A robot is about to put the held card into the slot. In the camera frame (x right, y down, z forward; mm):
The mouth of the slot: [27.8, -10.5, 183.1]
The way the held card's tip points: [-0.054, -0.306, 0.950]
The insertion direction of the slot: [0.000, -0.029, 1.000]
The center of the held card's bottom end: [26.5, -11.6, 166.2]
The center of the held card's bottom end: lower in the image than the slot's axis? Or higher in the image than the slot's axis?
Higher
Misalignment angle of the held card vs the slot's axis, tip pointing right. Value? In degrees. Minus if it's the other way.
-3
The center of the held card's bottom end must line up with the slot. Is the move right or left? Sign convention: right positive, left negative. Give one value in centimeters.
0.14
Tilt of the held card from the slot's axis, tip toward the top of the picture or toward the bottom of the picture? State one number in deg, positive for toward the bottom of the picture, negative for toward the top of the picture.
-16
